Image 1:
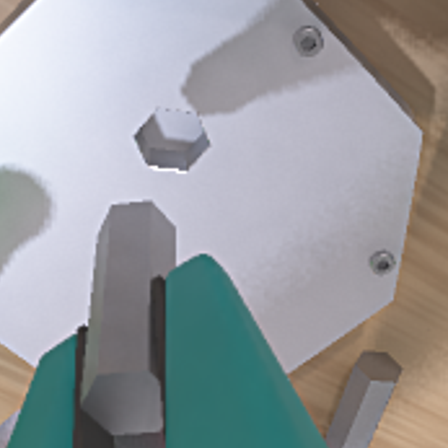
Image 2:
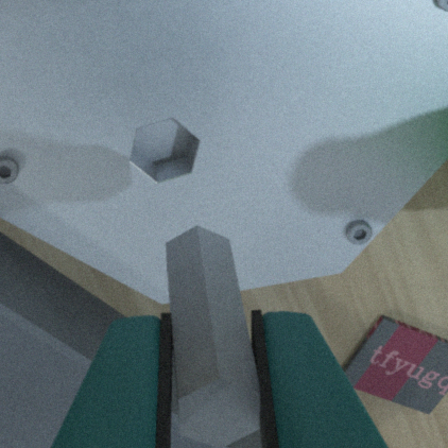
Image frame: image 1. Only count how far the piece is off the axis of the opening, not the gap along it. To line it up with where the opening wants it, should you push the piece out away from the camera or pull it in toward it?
Push out
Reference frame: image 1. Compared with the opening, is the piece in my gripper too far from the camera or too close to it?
It's too close to the camera.
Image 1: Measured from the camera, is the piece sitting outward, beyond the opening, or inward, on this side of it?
Inward
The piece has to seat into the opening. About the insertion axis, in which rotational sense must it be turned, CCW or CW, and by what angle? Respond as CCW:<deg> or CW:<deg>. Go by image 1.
CW:15
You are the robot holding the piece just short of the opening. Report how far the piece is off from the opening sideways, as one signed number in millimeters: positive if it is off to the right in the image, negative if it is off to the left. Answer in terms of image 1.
-6.5 mm
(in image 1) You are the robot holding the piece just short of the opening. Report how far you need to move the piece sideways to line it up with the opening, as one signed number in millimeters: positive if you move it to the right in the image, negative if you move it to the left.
+6.5 mm
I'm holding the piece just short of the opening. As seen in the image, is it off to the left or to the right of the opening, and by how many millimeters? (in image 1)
To the left, 6.5 mm
